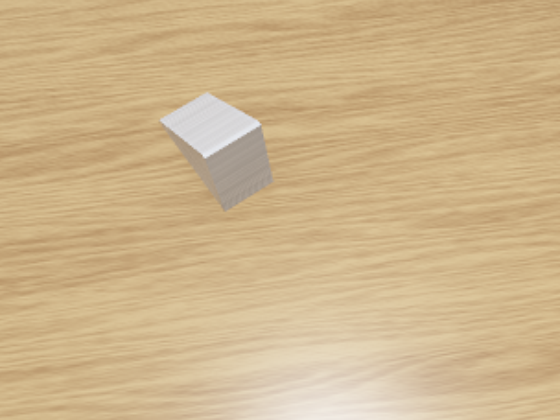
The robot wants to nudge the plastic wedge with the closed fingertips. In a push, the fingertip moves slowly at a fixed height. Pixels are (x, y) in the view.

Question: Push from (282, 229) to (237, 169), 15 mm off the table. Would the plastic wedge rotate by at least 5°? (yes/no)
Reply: no

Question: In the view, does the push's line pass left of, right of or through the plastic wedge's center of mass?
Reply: Through it

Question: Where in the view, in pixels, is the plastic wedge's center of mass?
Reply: (219, 146)
